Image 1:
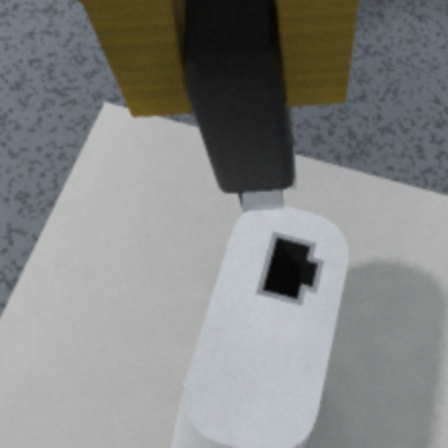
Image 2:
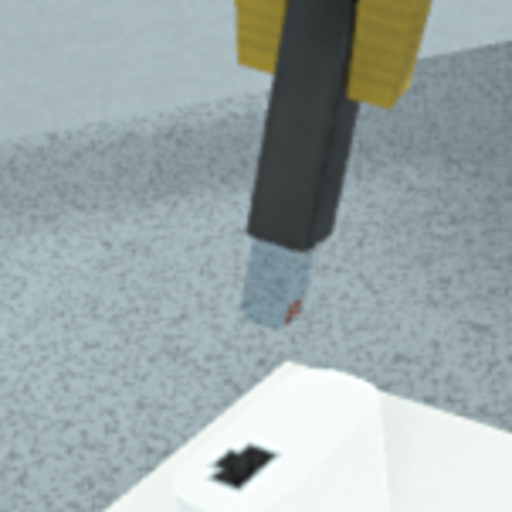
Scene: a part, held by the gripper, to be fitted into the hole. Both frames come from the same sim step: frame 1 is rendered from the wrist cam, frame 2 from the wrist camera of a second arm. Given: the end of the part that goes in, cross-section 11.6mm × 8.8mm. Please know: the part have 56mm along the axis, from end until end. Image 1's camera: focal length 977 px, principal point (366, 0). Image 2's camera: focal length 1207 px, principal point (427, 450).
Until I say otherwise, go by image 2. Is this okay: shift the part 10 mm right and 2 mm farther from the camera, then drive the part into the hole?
No. That move goes the wrong way. Tilt the part's tail end 18 degrees left and 8 degrees closer to the camera, pivoting on its tip. Roll it 16 degrees clockwise, as seen from its tail end. Move the part 10 mm left and 2 mm farther from the camera. Then push it straight in.
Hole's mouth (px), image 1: (286, 267)
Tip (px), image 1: (262, 176)
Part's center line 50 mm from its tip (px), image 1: (233, 36)
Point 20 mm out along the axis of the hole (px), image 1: (305, 209)
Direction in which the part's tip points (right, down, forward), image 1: [-0.02, 0.49, 0.87]
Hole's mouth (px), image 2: (244, 466)
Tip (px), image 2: (273, 316)
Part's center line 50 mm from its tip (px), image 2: (331, 22)
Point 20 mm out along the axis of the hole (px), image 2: (228, 380)
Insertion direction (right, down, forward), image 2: [0.05, 0.79, 0.61]
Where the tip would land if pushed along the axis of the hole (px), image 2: (296, 465)
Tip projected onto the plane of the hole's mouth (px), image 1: (236, 279)

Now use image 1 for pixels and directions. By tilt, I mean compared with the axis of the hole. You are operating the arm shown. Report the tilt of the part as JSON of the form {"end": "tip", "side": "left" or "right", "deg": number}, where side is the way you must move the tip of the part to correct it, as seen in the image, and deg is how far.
{"end": "tip", "side": "left", "deg": 8}

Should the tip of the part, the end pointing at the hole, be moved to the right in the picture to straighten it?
No
